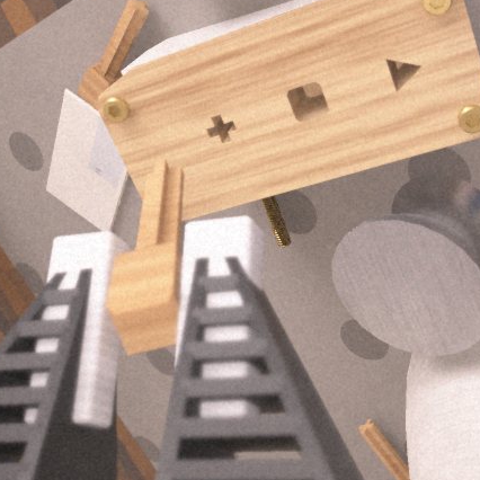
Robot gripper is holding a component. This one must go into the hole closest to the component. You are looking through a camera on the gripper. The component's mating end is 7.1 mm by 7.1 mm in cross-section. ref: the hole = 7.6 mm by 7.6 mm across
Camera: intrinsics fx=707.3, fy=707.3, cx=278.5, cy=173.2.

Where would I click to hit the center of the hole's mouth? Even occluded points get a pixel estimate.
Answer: (221, 129)
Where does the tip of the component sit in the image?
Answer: (165, 174)
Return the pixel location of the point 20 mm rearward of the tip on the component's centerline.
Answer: (159, 229)
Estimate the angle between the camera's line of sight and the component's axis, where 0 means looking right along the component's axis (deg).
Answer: 29
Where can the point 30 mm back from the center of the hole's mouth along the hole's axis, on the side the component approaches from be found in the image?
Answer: (189, 179)
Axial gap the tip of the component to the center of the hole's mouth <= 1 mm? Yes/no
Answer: no
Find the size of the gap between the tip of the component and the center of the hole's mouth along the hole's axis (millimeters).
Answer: 41.2
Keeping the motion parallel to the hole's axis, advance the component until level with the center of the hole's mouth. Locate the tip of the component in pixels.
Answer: (215, 106)
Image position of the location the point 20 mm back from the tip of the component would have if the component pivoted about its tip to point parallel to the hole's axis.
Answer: (131, 221)
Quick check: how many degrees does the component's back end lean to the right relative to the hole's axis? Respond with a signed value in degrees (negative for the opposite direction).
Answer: 14
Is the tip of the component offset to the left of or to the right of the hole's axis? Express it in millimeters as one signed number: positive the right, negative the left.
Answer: -1.4
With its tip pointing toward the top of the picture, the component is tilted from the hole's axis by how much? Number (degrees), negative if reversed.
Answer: 4
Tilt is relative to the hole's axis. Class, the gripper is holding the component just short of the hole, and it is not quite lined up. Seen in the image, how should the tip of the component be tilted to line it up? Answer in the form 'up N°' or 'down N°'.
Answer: down 4°
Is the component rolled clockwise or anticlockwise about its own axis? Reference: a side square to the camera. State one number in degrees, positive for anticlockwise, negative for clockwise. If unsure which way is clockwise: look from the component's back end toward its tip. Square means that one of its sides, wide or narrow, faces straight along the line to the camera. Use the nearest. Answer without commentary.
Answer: 22
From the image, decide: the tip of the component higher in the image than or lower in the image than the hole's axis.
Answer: higher
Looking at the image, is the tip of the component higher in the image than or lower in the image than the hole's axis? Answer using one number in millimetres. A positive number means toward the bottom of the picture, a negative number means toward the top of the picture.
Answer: -6.3
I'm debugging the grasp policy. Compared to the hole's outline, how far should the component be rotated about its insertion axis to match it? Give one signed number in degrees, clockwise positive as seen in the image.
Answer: -9°
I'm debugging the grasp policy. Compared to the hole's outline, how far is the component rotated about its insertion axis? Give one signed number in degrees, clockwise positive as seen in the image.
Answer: 9°
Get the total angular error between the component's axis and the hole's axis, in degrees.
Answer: 15
